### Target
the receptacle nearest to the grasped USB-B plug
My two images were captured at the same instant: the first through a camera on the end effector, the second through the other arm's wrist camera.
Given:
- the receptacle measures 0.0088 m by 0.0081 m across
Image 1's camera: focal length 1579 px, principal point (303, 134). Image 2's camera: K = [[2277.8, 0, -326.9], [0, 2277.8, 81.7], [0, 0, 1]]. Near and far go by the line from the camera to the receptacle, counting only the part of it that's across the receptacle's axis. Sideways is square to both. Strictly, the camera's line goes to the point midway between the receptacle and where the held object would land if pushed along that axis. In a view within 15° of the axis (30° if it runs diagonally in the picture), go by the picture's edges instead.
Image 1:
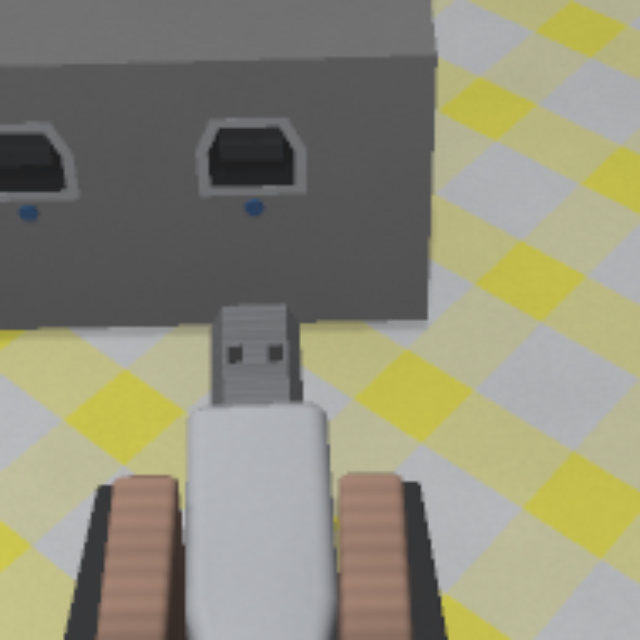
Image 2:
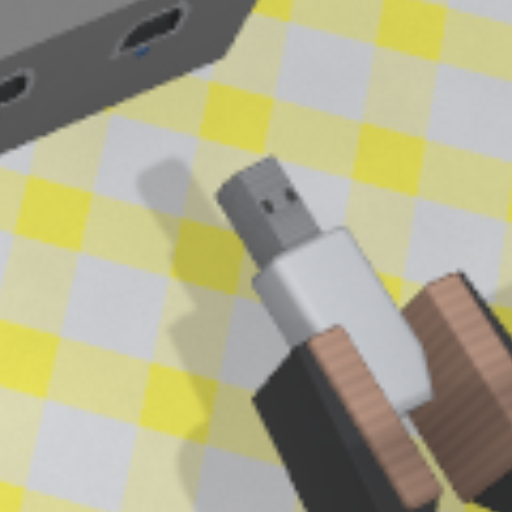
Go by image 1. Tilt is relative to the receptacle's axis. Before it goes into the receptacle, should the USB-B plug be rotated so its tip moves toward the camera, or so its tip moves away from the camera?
It should be rotated so its tip moves away from the camera.
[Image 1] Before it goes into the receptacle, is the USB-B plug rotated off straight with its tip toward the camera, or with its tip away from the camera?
It's rotated with its tip toward the camera.
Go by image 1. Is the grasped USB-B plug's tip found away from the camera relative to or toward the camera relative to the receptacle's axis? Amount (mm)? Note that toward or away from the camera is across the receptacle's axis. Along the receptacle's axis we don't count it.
away, 0.1 mm
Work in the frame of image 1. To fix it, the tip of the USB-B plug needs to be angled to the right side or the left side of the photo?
It needs to be angled to the right side.
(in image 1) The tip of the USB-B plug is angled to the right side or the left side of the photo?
It is angled to the left side.
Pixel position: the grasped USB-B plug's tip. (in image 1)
(255, 328)
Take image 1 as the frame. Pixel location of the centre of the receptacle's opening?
(251, 157)
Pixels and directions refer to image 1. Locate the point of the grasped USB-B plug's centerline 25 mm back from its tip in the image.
(262, 575)
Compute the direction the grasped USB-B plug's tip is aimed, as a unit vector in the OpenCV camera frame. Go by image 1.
[-0.04, -0.70, 0.72]
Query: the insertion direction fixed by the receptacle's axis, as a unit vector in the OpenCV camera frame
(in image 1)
[-0.01, -0.66, 0.76]
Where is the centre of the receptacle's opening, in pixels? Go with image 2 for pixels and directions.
(152, 28)
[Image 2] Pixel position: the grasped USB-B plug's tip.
(246, 172)
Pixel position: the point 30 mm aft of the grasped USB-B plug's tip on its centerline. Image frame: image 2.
(373, 375)
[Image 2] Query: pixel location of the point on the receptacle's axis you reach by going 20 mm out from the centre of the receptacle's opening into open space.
(230, 154)
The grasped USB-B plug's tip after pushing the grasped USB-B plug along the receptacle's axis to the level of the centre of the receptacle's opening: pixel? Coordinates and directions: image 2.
(157, 27)
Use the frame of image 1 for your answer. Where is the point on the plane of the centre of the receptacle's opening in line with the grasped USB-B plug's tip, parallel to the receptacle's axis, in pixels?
(258, 158)
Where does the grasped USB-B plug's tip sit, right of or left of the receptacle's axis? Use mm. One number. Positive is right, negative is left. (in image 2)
0.6
